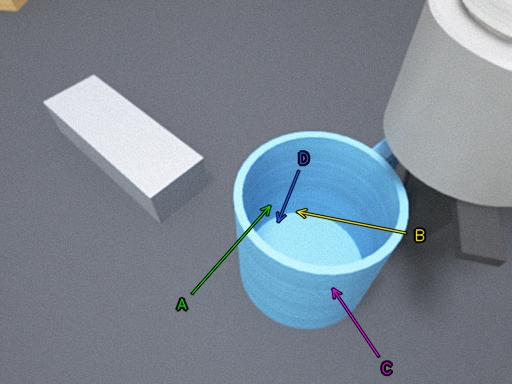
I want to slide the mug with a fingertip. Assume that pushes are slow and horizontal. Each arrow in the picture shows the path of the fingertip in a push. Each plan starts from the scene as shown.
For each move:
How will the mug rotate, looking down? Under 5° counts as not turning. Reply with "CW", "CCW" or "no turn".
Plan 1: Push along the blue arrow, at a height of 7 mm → CCW
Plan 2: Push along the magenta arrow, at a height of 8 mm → no turn
